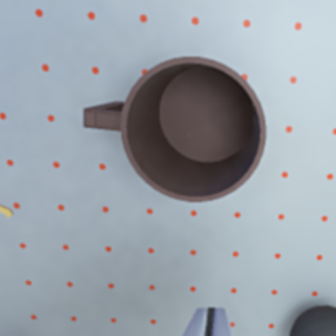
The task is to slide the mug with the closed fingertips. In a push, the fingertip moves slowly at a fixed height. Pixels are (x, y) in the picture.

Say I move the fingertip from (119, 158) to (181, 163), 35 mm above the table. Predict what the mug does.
It slides, and turns counterclockwise by about 30° (seen from above).
